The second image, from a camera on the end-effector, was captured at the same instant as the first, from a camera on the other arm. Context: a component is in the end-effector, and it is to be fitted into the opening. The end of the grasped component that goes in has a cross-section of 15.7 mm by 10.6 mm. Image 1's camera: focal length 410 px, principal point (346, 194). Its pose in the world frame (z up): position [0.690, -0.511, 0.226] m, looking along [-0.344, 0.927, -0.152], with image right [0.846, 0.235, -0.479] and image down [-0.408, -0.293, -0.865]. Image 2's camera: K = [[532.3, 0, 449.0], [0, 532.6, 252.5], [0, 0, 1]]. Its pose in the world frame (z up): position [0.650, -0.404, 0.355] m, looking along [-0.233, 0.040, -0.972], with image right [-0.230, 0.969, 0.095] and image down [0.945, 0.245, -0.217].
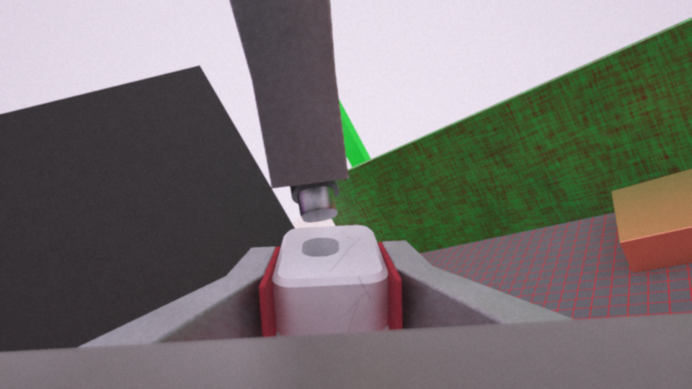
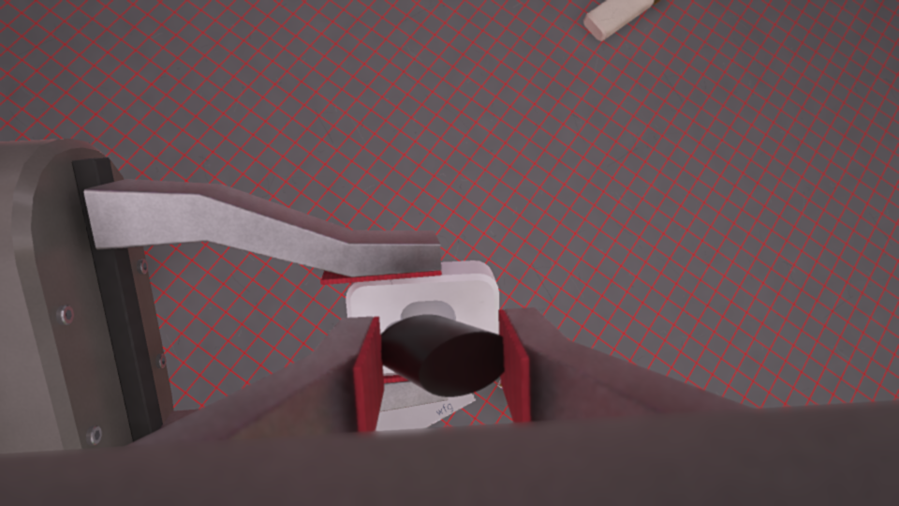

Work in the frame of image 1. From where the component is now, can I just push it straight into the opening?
No. Tilt the component's back end 7° right and 30° towards the camera, pivoting on its tip. Move the component 6 mm away from the camera. Then slide it straight in.
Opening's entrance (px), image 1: (320, 246)
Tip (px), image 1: (319, 216)
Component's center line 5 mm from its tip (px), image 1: (316, 199)
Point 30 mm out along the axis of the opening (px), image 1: (316, 150)
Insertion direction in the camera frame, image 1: [0.03, 0.97, 0.24]
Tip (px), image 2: (406, 337)
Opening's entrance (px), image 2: (428, 319)
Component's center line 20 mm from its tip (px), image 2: (442, 352)
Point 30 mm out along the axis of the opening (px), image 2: (427, 365)
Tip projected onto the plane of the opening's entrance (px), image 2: (407, 321)
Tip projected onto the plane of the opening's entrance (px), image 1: (321, 253)
